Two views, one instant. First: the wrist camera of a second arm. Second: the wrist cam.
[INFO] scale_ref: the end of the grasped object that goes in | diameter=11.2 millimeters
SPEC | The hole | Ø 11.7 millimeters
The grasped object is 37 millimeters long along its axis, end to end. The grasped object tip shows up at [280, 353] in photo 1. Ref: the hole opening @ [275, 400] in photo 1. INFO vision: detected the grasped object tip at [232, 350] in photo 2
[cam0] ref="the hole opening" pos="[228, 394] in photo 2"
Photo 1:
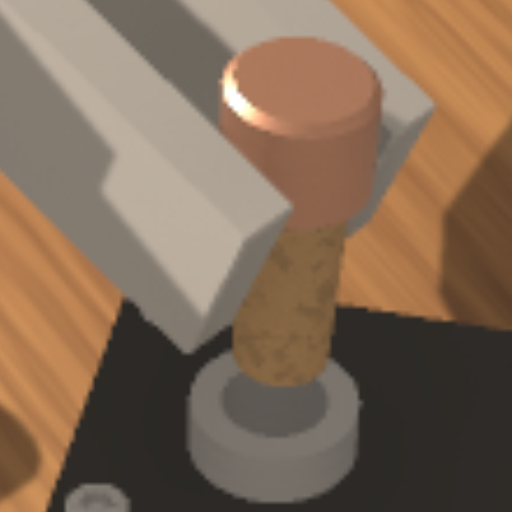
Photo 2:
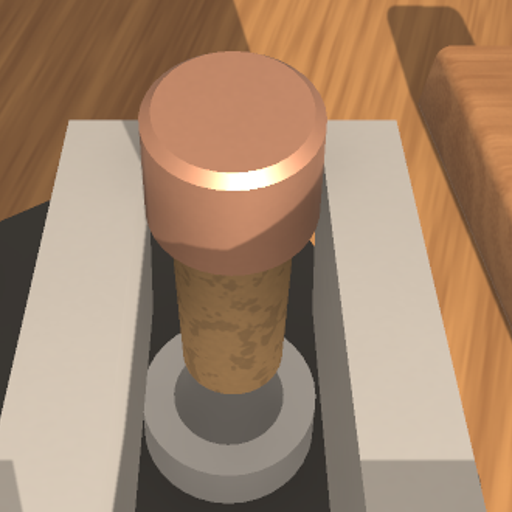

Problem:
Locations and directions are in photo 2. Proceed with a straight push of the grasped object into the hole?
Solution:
No. Tilt the grasped object's tail end 2° toward the camera, pivoting on its tip. Shift the grasped object 0.9 mm toward the camera. Then push it straight in.
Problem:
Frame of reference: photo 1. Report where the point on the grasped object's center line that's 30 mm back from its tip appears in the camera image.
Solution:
[299, 132]
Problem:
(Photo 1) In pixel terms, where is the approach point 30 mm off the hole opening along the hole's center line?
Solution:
[283, 183]
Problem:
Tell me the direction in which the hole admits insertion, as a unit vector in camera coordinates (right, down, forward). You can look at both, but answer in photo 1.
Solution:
[-0.10, 0.70, 0.71]
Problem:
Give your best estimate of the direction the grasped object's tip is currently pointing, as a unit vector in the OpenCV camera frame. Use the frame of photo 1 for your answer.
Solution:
[-0.13, 0.68, 0.72]
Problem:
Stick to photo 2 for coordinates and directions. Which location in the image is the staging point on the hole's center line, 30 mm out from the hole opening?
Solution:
[229, 231]
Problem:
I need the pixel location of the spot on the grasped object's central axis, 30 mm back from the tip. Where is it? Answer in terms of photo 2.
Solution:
[232, 161]
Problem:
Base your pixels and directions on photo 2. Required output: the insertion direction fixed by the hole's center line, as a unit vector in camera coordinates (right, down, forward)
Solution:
[0.00, 0.65, 0.76]
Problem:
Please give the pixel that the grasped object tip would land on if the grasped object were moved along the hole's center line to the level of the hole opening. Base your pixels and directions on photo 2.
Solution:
[232, 387]
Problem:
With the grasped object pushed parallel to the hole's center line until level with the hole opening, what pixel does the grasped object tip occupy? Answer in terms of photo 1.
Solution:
[278, 405]
